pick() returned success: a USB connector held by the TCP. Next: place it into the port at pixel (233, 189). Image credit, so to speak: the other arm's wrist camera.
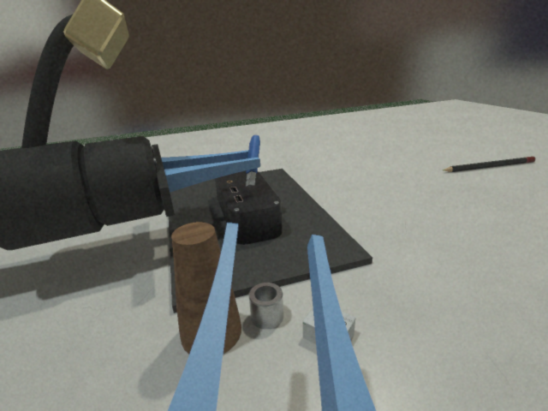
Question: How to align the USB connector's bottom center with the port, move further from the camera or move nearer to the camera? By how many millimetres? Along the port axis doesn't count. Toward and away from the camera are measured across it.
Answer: Hard to tell from this view: probably between 10.0 mm further and 21.0 mm further. I'd look again from closer, or from another side.
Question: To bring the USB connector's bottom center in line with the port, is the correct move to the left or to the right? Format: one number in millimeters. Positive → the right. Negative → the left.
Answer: -15.1
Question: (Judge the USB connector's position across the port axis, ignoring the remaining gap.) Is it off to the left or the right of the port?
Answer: right
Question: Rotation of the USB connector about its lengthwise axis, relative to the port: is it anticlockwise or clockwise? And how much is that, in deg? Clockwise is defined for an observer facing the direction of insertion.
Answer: Hard to tell from this view: somewhere between 14° clockwise and 21° anticlockwise. A closer look or another angle would help.
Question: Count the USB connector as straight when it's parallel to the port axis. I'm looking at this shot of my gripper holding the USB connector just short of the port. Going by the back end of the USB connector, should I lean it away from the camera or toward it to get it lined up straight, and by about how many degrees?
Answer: Toward the camera, 33°
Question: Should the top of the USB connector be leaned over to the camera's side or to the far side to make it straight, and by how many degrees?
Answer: To the camera's side, 33 degrees.
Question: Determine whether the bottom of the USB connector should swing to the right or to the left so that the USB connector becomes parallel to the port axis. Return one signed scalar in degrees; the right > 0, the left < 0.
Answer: 12
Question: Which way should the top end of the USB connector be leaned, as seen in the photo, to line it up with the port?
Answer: Left
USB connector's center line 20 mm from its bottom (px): (252, 164)
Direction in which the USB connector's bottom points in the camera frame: [-0.10, 0.99, -0.12]
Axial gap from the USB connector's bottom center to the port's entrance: 8.9 mm
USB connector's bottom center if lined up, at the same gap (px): (233, 181)
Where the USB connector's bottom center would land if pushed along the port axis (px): (250, 195)
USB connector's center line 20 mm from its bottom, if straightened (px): (248, 164)
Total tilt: 35°
